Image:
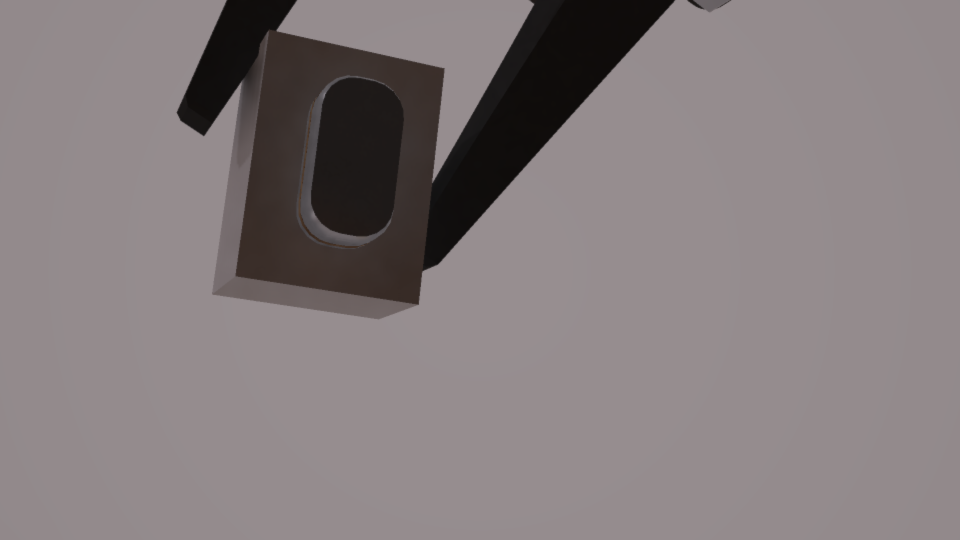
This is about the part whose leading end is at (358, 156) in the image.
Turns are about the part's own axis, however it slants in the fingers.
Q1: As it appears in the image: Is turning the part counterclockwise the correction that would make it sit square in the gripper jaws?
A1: No
